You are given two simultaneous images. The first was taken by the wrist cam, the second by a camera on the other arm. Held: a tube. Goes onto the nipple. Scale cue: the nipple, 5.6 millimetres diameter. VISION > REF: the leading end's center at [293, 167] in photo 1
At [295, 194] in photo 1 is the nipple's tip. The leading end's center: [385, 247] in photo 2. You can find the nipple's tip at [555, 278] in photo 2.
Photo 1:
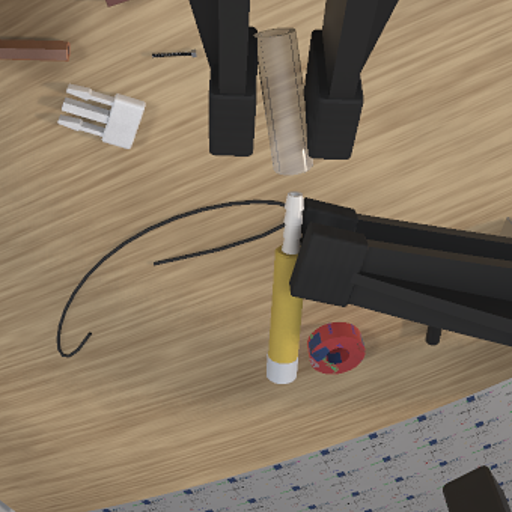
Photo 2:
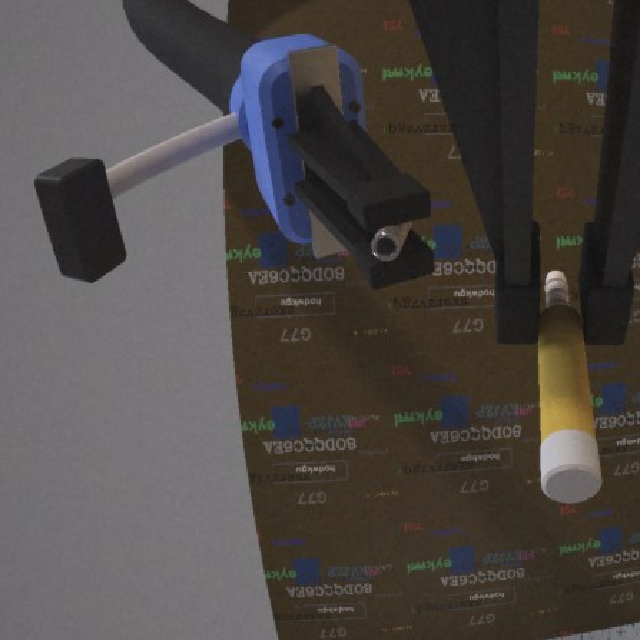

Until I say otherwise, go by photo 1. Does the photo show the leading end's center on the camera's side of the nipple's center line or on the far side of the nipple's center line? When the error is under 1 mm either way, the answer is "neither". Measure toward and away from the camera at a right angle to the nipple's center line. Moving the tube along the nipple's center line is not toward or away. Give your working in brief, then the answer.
Photo 1: leading end at [293, 167], nipple at [295, 194]
Photo 2: leading end at [385, 247], nipple at [555, 278]
Let g be the gap along the axis, d the offset away from photo 1's camera, and s the offset to the right in photo 1
s ≈ -0.9 mm
In photo 1 it looks 5.5 mm out along the axis: 0.93 g + 0.37 d = 5.5
In photo 2 it looks -46.8 mm across the axis (right is positive): 1.0 d + 0.02 s = -46.8
Solving: g = 24.5 mm, d = -46.8 mm
So: Camera's side
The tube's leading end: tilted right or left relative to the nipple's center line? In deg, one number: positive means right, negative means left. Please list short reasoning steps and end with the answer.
Leading end at [293, 167]
20 mm back along its center line: [280, 76]
If it were straight, that would be at [299, 74]
The difference has a component of 18.1 px left
At about 4.98 px/mm, that's 18.1 / 4.98 = 3.6 mm
Its back end leans asin(3.6 / 20) = 10° that way, so its leading end points right
So: 10
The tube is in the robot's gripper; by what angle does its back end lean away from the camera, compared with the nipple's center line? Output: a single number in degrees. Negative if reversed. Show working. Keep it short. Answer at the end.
Leading end at [293, 167]
20 mm back along its center line: [280, 76]
If it were straight, that would be at [299, 74]
The difference has a component of 1.1 px towards the camera
At about 1.03 px/mm, that's 1.1 / 1.03 = 1.1 mm
Its back end leans asin(1.1 / 20) = 3° that way, so its leading end points away from the camera
So: -3
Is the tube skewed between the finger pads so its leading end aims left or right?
Right
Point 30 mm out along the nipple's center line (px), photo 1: [301, 92]
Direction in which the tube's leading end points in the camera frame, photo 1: [0.15, 0.93, 0.33]
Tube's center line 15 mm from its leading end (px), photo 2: [393, 231]
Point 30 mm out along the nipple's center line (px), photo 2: [550, 222]
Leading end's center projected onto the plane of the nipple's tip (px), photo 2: [368, 294]
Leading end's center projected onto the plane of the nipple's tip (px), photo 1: [286, 271]
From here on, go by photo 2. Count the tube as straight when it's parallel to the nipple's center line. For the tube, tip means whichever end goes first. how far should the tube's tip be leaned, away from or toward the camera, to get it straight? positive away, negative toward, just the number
+11°
